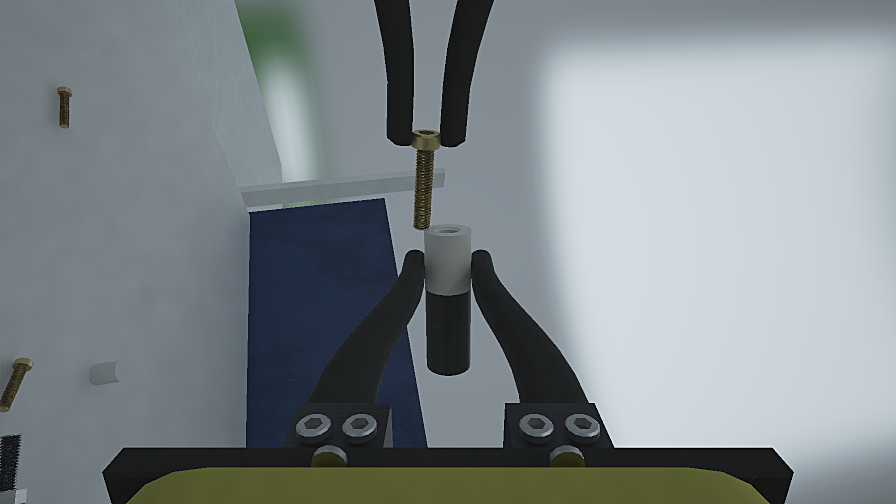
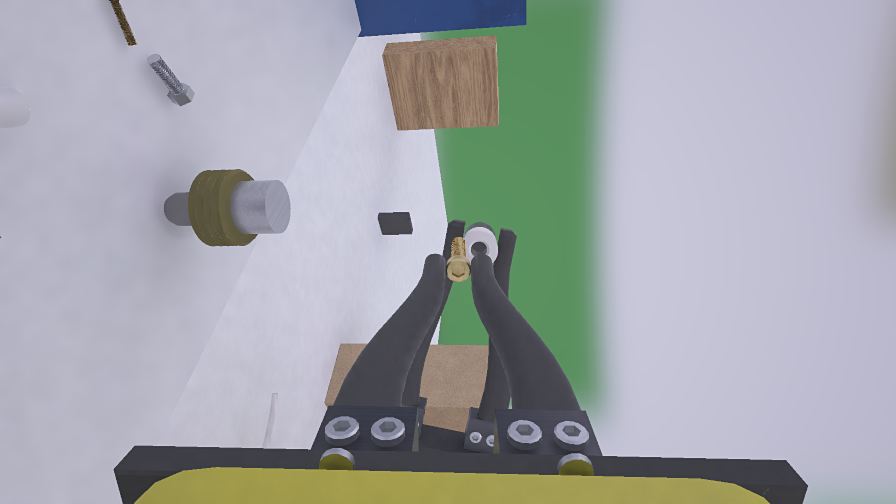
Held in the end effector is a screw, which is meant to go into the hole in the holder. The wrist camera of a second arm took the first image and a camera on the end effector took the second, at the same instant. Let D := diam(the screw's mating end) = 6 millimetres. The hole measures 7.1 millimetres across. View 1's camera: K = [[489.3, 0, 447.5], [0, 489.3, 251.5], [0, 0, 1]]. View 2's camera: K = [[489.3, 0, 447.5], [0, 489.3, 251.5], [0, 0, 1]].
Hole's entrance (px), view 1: (447, 229)
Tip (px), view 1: (421, 227)
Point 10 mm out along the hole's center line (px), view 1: (447, 201)
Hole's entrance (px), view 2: (478, 250)
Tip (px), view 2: (458, 243)
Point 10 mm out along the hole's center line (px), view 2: (478, 253)
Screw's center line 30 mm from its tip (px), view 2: (458, 268)
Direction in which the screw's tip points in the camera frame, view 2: [0.02, -0.33, 0.94]
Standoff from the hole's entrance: 0.6 mm
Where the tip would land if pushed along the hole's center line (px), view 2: (458, 243)
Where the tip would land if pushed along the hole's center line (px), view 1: (421, 228)
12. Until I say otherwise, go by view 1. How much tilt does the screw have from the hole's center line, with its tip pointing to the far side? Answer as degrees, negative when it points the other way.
11
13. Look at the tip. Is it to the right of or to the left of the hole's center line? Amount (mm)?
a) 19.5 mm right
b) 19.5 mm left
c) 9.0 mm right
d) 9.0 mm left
d
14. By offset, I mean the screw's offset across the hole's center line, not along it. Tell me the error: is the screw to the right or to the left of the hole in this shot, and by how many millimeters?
To the left, 9.0 millimeters
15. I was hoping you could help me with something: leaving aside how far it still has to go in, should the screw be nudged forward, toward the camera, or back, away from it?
forward
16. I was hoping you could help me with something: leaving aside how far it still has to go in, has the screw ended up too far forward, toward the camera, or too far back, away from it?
back
